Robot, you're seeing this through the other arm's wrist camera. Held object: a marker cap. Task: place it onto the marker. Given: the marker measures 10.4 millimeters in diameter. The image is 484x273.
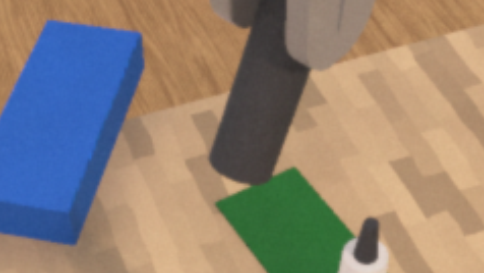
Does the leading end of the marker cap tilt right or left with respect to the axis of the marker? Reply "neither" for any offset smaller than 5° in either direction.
Left

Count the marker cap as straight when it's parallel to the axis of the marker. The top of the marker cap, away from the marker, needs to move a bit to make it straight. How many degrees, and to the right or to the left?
15° to the left

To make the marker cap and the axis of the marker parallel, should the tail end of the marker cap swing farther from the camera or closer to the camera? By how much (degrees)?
Closer, 22°

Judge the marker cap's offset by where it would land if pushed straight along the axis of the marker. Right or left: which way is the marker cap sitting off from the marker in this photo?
left

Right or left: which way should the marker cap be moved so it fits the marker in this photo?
right

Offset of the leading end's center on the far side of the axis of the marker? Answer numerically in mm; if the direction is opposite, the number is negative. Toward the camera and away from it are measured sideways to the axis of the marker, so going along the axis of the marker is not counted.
+8.9
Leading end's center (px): (239, 168)
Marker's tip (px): (371, 223)
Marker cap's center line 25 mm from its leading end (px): (278, 57)
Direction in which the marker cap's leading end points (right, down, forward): [-0.28, 0.82, 0.50]
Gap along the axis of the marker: 3.0 mm
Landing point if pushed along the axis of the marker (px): (239, 178)
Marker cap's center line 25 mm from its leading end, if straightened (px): (240, 77)
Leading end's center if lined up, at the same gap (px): (372, 213)
